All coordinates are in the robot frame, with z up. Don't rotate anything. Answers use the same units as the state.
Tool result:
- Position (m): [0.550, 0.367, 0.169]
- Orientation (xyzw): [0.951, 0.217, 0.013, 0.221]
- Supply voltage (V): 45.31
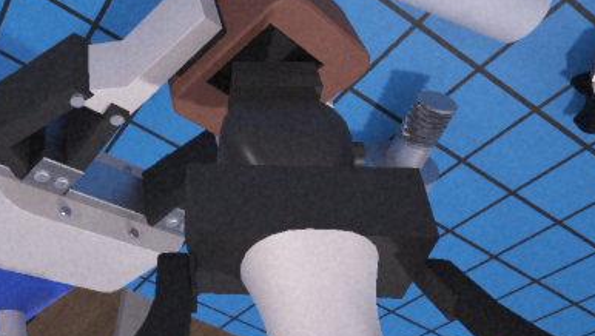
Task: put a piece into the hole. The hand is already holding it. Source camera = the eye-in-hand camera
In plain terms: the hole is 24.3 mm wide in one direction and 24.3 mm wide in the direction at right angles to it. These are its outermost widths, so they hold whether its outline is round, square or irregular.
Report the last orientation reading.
[0.951, 0.217, 0.013, 0.221]
